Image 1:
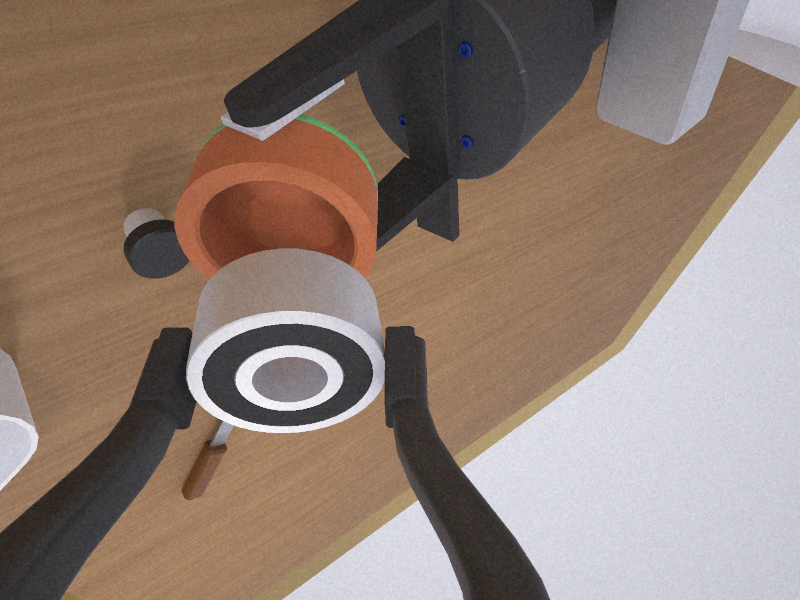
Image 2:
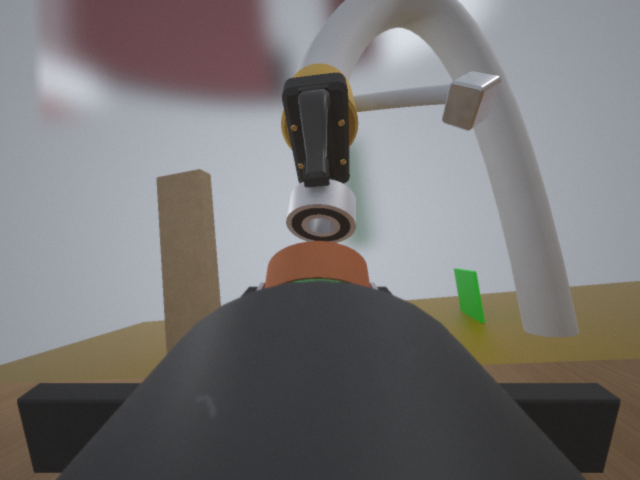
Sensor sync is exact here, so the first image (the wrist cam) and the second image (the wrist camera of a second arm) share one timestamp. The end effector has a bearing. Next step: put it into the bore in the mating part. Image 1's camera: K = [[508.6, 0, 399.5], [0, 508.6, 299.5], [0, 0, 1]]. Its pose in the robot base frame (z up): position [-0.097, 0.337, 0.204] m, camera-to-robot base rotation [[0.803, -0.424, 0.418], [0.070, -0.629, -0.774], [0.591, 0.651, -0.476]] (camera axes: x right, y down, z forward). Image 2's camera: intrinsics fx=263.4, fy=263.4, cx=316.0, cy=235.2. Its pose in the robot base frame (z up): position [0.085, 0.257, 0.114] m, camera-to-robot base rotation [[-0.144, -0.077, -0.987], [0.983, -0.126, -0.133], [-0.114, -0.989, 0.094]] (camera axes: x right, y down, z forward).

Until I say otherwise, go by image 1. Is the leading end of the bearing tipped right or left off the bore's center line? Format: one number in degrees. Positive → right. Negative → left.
-6
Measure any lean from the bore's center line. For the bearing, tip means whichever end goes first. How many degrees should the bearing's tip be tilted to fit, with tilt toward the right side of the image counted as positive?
6°
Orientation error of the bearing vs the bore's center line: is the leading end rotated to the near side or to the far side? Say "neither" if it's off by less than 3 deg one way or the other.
Far side
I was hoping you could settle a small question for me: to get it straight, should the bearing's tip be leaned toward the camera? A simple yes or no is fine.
Yes
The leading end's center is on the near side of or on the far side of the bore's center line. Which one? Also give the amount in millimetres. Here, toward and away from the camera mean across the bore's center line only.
5 mm to the near side
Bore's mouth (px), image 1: (278, 244)
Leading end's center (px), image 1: (290, 317)
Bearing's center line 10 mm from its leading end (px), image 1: (290, 349)
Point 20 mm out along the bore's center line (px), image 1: (266, 300)
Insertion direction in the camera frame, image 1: [0.00, -0.77, 0.64]
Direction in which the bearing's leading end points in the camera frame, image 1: [-0.15, -0.70, 0.70]
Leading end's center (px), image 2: (320, 226)
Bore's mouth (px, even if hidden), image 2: (317, 272)
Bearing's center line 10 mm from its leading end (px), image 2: (322, 212)
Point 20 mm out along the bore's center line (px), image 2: (317, 244)
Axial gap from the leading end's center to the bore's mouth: 27 mm
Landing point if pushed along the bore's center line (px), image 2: (321, 264)
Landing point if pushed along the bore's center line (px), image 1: (304, 237)
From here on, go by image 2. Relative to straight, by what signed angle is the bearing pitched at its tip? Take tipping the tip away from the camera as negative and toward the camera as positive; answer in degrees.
-9°
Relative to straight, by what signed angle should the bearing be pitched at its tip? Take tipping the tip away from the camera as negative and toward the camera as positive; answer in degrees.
+9°
